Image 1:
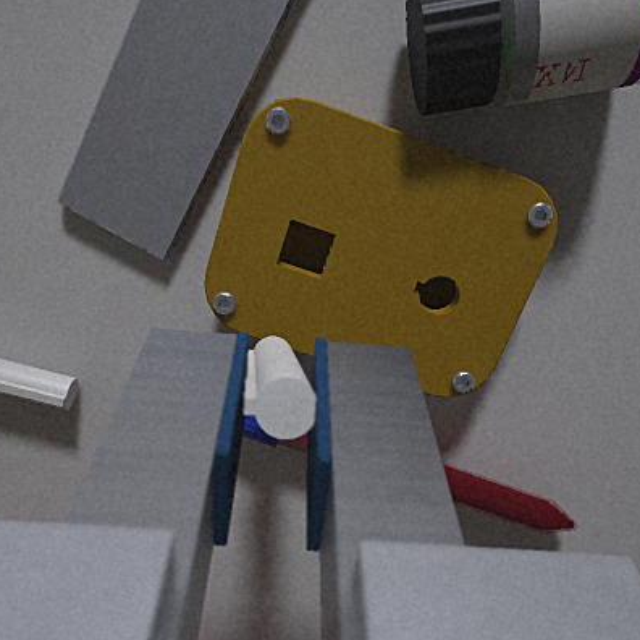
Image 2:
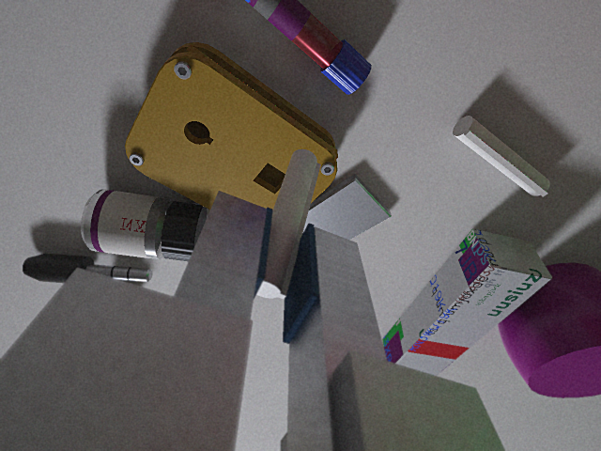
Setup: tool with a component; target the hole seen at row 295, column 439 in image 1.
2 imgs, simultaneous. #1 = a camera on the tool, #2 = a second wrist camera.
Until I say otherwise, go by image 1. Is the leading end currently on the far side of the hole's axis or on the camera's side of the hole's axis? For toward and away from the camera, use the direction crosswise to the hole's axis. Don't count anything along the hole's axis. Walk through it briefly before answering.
Image 1: leading end at (272, 356), hole at (439, 295)
Image 2: leading end at (304, 159), hole at (197, 133)
Let g be the gap along the axis, d the offset away from image 1's camera, and s the offset to the right in image 1
s ≈ -33.9 mm
In image 1 it looks -7.5 mm out along the axis: 0.31 g + 0.86 d + 0.42 s = -7.5
In image 2 it looks -7.9 mm out along the axis: 0.54 g - 0.77 d + 0.33 s = -7.9
Solving: g = 11.4 mm, d = 3.7 mm
=> far side
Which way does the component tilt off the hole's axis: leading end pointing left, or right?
left
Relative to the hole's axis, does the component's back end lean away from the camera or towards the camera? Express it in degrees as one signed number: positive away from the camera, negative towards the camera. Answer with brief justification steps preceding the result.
Leading end at (272, 356)
30 mm back along its center line: (280, 386)
If it were straight, that would be at (254, 428)
The difference has a component of 35.6 px towards the camera
At about 6.42 px/mm, that's 35.6 / 6.42 = 5.5 mm
Its back end leans asin(5.5 / 30) = 11° that way, so its leading end points away from the camera
=> -11
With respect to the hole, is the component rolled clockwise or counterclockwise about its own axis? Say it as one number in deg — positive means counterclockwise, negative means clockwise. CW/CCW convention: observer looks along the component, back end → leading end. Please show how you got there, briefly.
Across its leading end, its midline runs from (249, 354) to (295, 357)
Matched to the hole, that would run from (250, 349) to (294, 363)
So it's rolled about 14° counterclockwise
=> 14
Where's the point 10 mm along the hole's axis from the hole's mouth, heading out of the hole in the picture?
(448, 309)
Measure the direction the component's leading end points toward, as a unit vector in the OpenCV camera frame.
[-0.11, -0.14, 0.98]
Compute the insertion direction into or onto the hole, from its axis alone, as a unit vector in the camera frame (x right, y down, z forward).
[0.02, -0.35, 0.94]
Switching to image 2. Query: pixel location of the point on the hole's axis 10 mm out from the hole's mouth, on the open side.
(188, 149)
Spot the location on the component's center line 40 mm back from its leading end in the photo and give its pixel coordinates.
(267, 276)
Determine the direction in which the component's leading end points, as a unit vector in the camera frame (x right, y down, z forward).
[0.21, -0.77, 0.60]
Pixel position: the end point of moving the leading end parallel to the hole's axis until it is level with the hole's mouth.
(304, 139)
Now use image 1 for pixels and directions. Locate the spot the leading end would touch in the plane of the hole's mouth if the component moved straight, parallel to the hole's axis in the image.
(277, 337)
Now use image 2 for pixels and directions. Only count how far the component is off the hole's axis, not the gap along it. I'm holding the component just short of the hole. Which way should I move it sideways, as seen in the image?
Left.
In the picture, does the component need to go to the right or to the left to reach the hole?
It needs to go to the left.
